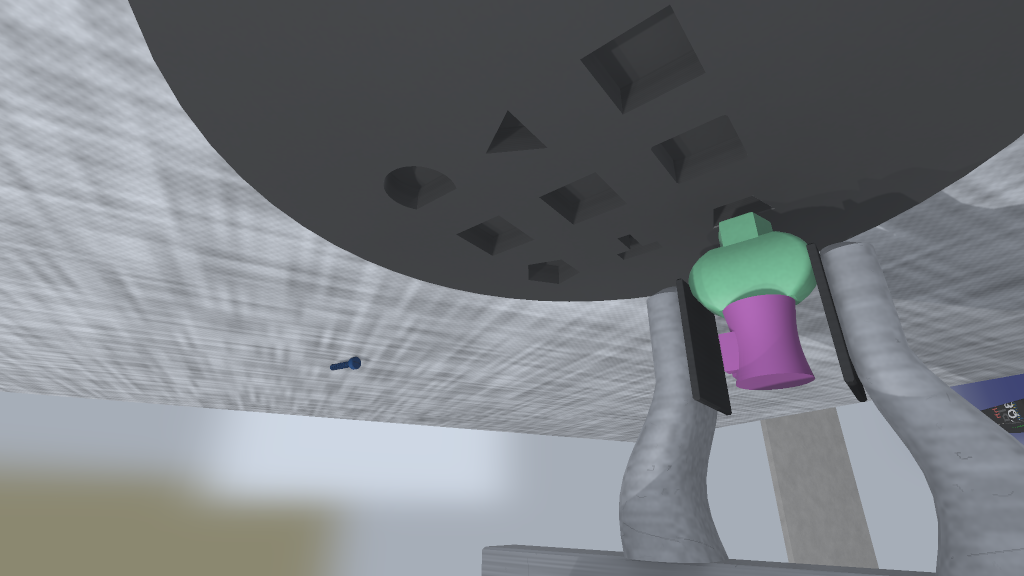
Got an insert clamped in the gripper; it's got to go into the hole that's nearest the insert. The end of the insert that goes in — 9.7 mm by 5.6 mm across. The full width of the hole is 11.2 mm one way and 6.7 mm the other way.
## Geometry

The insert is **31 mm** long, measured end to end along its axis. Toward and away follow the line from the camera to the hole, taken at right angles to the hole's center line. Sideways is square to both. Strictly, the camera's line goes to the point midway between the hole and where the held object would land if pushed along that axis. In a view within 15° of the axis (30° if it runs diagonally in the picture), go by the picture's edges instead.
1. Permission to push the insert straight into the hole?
Yes. It's lined up and straight, so push it straight in.
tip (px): (739, 223)
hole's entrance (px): (737, 210)
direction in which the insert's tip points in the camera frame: [0.01, -0.91, 0.42]
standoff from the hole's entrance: 2.8 mm
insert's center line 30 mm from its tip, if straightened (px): (773, 375)
